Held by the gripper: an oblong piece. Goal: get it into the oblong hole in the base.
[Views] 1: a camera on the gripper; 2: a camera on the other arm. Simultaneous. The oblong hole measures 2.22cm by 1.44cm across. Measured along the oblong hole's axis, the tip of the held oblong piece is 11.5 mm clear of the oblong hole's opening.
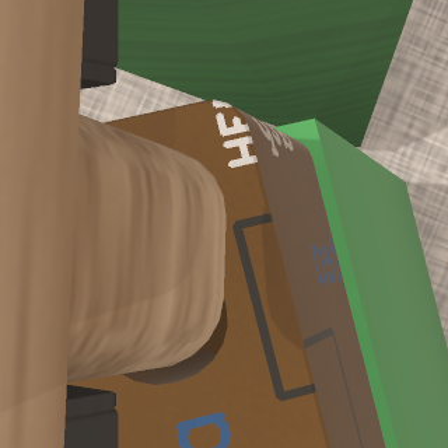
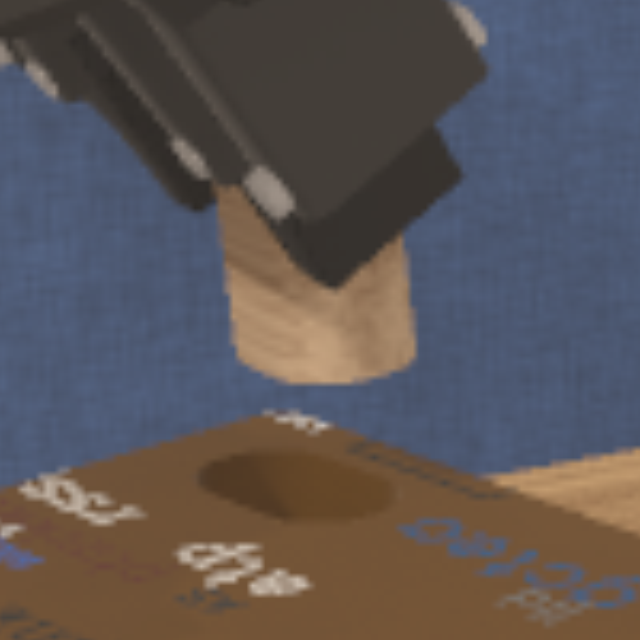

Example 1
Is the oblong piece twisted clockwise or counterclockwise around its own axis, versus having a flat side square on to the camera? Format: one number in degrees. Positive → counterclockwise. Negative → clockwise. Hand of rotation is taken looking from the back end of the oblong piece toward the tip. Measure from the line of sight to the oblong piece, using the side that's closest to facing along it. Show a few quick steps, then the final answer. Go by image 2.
Across its tip, its midline runs from (260,371) to (389,337)
Square to the camera, that would run from (253,363) to (397,344)
So it's rolled about 24° counterclockwise
=> +24
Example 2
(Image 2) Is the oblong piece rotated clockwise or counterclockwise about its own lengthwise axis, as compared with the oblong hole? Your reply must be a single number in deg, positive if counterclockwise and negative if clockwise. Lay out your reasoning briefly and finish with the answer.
Across its tip, its midline runs from (260,371) to (389,337)
Matched to the oblong hole, that would run from (269,374) to (379,334)
So it's rolled about 14° clockwise
=> -14
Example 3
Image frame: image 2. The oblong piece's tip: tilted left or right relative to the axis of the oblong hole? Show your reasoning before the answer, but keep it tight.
Tip at (326,353)
10 mm back along its center line: (313,255)
If it were straight, that would be at (325,254)
The difference has a component of 11.3 px left
At about 10.45 px/mm, that's 11.3 / 10.45 = 1.1 mm
Its back end leans asin(1.1 / 10) = 6° that way, so its tip points right
=> right
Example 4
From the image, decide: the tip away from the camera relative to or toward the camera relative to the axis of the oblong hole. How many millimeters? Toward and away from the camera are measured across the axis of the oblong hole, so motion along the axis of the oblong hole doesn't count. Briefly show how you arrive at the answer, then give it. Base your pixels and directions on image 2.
Image 2: tip at (326,353), oblong hole at (296,485)
Image 1: tip at (153,257), oblong hole at (151,286)
Let g be the gap along the axis, d the offset away from image 2's camera, and s the offset to the right in image 2
s ≈ 2.9 mm
In image 2 it looks 12.6 mm out along the axis: 0.94 g + 0.34 d = 12.6
In image 1 it looks -2.9 mm across the axis (down is positive): -0.85 d + 0.53 s = -2.9
Solving: g = 11.5 mm, d = 5.2 mm
=> 5.2 mm away
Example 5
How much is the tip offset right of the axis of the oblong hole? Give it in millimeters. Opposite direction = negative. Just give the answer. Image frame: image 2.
+2.9
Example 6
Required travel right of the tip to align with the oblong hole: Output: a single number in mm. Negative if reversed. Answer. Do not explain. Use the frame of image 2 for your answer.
-2.9
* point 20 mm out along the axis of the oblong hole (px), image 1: (51,297)
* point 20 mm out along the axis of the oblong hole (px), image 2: (294,285)
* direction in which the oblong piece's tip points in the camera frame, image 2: [0.09, 0.97, 0.21]
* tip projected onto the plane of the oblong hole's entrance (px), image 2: (326,466)
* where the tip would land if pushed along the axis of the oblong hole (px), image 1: (197,256)
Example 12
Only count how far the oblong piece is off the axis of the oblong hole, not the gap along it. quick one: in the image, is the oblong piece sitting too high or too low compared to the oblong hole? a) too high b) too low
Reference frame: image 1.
a
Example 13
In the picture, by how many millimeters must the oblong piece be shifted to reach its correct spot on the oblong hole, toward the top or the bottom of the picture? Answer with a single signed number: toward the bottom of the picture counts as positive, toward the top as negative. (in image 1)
+3.1 mm
